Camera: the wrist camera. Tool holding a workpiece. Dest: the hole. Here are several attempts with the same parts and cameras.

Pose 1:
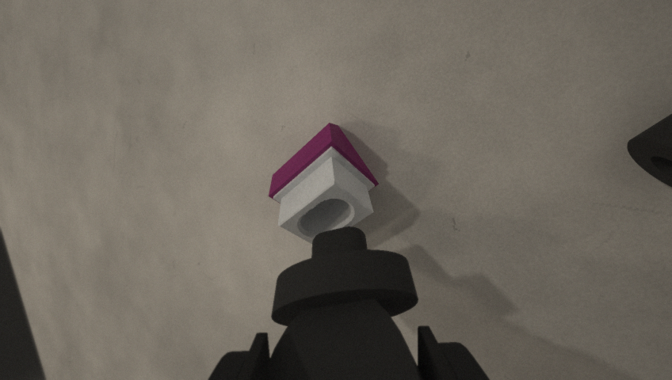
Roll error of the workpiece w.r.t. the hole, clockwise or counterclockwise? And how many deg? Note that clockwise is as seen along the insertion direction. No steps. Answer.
clockwise, 24°

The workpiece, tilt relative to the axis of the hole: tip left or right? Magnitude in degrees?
right, 3°

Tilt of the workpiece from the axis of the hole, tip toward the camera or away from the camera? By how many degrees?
toward, 3°

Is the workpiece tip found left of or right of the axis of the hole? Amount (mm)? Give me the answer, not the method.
right, 3.5 mm

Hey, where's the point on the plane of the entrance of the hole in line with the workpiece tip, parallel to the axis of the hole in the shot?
(337, 227)

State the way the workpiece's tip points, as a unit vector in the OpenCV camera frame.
[-0.03, -0.69, 0.73]

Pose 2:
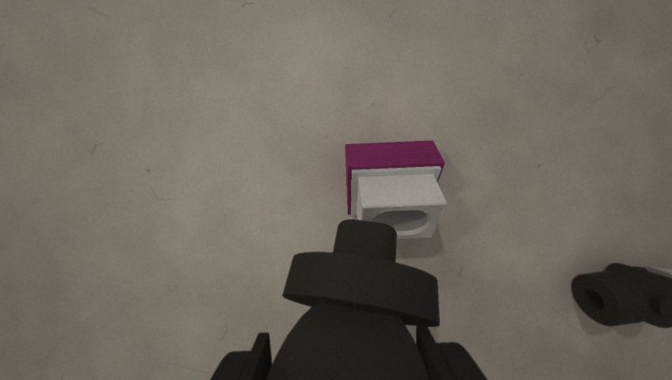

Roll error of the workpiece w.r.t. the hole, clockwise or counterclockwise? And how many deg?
0°

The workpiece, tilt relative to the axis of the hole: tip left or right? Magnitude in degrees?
right, 14°

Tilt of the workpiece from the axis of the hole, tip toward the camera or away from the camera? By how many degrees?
toward, 7°

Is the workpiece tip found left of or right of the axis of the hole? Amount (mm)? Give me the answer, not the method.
left, 9.6 mm

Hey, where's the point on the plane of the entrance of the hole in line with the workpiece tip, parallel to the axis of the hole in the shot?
(365, 214)

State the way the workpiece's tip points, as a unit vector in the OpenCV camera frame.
[0.18, -0.82, 0.54]

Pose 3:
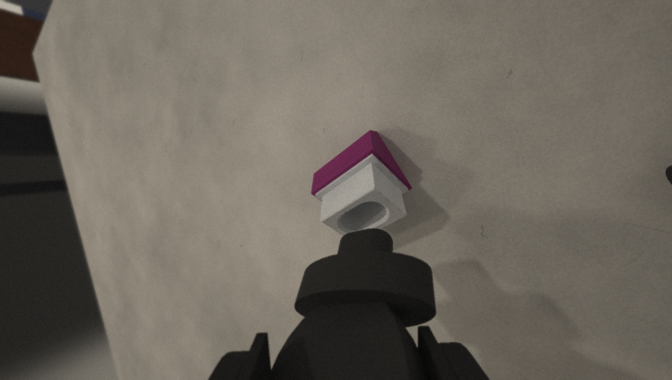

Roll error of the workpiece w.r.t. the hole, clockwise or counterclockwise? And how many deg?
clockwise, 13°

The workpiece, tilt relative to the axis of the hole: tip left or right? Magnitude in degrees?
right, 9°

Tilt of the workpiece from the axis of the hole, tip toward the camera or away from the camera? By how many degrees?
away, 1°

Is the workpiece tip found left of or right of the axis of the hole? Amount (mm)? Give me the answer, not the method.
right, 0.6 mm

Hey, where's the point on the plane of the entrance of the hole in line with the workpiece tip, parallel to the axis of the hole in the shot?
(364, 213)

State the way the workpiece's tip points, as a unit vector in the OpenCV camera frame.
[0.19, -0.67, 0.72]

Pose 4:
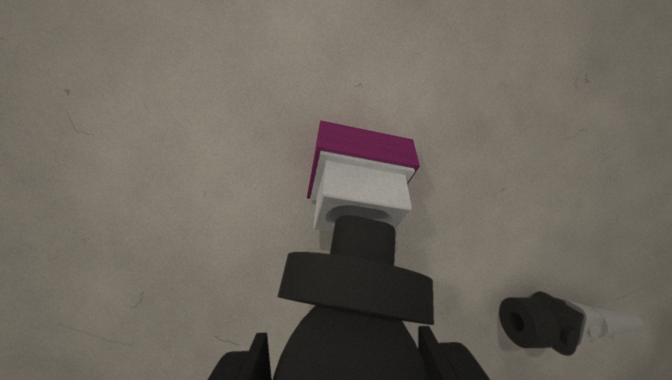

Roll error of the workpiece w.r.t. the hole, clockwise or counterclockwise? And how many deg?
clockwise, 1°

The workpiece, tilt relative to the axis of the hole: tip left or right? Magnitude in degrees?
right, 8°

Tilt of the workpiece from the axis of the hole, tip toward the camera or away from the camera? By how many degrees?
toward, 11°

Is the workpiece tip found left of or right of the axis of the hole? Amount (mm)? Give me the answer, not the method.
right, 1.7 mm

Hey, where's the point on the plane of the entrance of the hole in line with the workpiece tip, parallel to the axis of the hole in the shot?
(364, 215)

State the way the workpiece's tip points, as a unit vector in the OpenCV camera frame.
[0.16, -0.87, 0.46]

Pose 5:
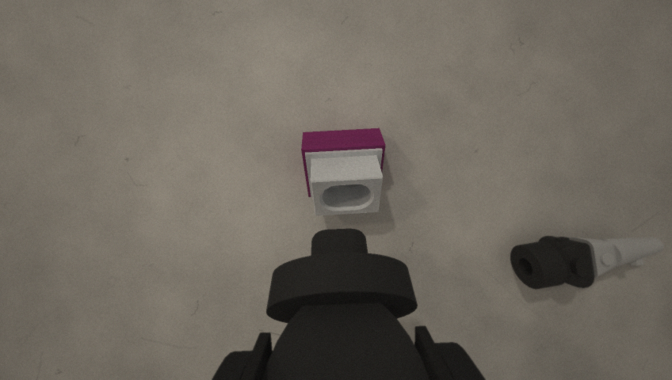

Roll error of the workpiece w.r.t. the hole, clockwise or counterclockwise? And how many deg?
0°

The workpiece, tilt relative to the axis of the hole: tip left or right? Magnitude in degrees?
right, 1°

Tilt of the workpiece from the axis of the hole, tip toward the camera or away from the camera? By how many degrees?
0°

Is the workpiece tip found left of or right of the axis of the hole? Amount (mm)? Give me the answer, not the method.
left, 3.9 mm

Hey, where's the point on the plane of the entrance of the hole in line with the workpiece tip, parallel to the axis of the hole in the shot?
(335, 199)

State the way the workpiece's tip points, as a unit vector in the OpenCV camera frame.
[-0.03, -0.69, 0.73]

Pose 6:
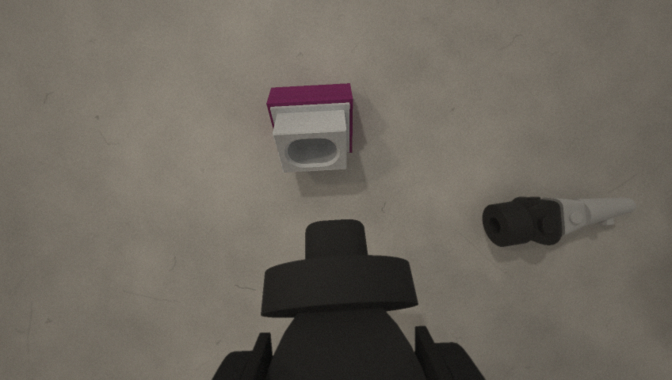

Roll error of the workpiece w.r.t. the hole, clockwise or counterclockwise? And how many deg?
0°

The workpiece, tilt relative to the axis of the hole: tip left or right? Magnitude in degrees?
left, 2°

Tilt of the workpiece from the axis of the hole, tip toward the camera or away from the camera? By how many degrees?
toward, 9°

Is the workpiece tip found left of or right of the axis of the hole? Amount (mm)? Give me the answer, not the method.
right, 6.9 mm

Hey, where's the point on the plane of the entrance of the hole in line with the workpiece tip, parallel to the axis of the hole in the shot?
(331, 159)

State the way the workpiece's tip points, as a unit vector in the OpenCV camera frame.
[-0.06, -0.84, 0.55]

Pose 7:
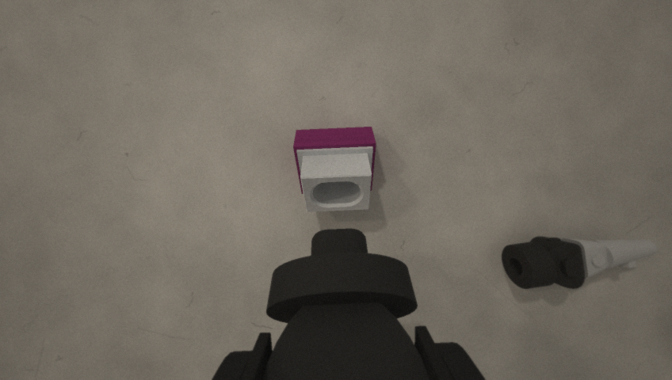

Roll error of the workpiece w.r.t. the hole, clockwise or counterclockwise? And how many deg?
0°

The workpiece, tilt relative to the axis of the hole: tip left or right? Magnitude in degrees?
0°

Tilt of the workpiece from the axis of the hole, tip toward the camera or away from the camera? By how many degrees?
0°

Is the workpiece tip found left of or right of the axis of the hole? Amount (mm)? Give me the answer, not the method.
0.0 mm

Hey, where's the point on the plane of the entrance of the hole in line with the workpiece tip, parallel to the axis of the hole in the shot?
(336, 195)

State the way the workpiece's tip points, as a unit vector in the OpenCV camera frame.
[-0.03, -0.69, 0.73]

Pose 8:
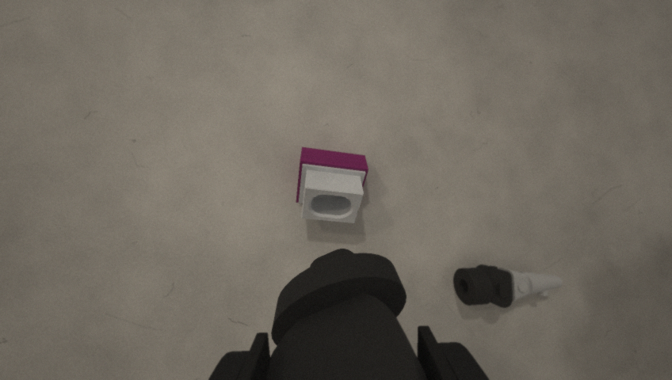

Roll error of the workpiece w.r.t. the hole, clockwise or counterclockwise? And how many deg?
counterclockwise, 34°

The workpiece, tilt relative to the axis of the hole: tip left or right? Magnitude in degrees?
left, 2°

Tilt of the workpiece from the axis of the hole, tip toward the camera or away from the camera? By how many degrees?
away, 18°

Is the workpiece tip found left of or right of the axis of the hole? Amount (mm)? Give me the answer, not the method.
0.0 mm

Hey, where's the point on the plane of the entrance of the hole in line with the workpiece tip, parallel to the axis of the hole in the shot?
(331, 207)

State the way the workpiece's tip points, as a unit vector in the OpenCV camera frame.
[-0.07, -0.36, 0.93]
